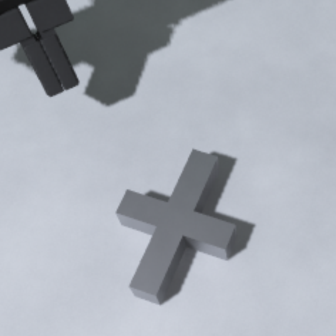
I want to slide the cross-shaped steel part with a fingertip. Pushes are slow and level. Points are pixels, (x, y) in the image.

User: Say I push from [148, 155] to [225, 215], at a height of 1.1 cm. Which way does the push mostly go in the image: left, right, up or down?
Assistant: right

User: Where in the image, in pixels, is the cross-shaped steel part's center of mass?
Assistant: [177, 225]

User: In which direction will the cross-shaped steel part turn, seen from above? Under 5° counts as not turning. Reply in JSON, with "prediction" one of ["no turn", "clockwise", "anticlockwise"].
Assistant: {"prediction": "clockwise"}
